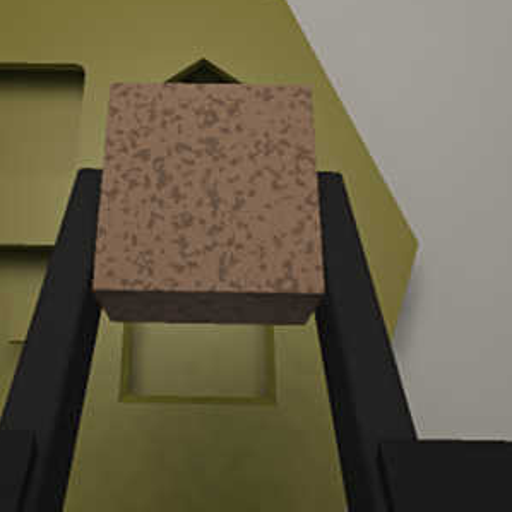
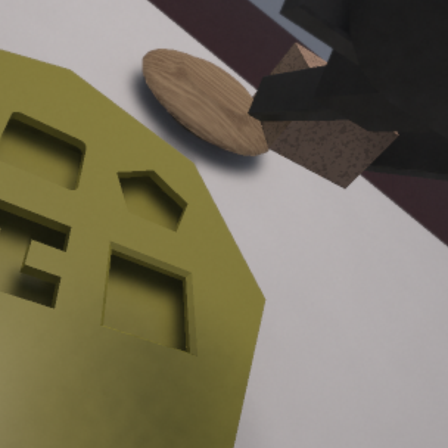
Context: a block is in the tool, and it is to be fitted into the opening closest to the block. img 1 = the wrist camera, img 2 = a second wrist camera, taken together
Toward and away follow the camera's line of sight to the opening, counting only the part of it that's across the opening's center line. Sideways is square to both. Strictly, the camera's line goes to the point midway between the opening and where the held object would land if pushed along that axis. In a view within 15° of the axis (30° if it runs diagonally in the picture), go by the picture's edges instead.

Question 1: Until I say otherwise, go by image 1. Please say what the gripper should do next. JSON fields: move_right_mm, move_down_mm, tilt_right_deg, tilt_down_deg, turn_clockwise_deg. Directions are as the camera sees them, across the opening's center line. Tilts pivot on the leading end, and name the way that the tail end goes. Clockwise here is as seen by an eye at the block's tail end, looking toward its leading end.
{"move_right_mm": -2.5, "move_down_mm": -0.7, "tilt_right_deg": 0, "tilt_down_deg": 0, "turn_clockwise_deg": 0}
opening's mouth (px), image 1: (198, 320)
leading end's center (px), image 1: (208, 228)
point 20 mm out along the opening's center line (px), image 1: (198, 305)
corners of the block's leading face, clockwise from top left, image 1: (125, 142), (295, 144), (304, 325), (111, 322)
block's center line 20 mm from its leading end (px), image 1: (209, 187)
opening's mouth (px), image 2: (151, 295)
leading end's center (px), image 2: (296, 141)
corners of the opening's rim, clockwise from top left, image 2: (113, 245), (188, 274), (192, 350), (106, 322)
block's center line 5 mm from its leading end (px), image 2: (306, 130)
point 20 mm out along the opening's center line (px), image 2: (178, 265)
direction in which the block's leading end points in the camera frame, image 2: [-0.55, 0.72, 0.42]
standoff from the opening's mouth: 88.4 mm
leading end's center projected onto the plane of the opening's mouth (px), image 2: (157, 299)
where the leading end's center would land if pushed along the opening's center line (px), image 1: (207, 323)
